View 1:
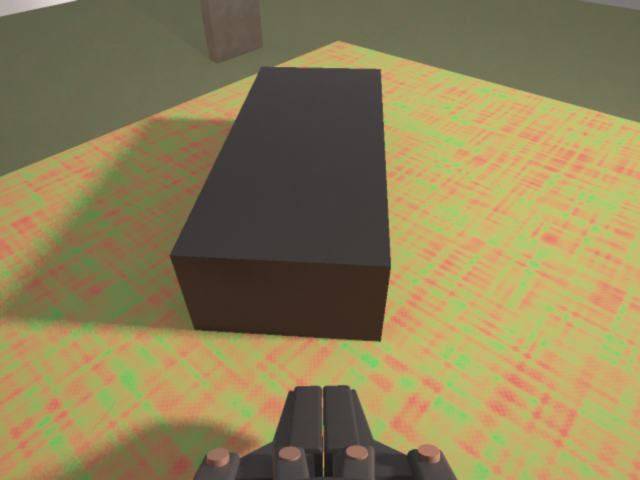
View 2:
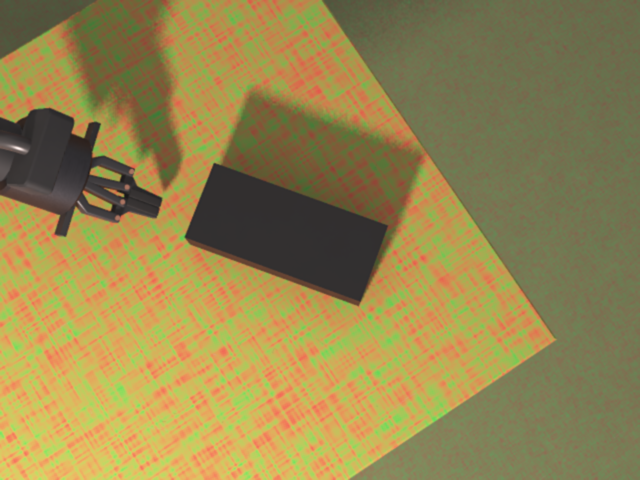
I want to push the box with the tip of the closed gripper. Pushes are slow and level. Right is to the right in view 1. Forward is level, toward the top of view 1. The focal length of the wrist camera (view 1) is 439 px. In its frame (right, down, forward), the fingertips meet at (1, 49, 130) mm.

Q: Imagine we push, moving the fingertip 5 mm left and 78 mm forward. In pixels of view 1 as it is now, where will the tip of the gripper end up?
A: (309, 233)

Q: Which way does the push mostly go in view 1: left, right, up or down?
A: up

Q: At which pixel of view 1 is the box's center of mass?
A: (307, 172)

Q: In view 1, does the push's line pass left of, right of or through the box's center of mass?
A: Through it

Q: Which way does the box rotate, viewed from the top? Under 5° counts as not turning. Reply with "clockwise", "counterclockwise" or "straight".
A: straight
